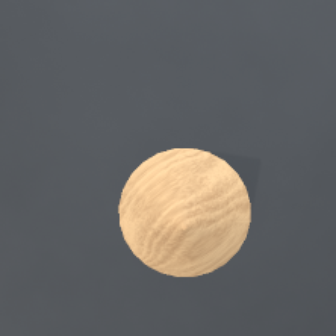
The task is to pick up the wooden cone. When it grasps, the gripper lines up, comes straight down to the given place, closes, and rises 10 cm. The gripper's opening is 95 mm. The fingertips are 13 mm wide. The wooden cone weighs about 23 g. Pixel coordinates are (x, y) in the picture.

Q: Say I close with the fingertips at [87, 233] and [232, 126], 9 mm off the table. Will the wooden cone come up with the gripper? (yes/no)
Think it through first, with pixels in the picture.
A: Way in: clear.
The fingers overlap it by 5 mm from their tips.
They meet a corner or a slope.
That's too steep for friction to hold.
Answer: no
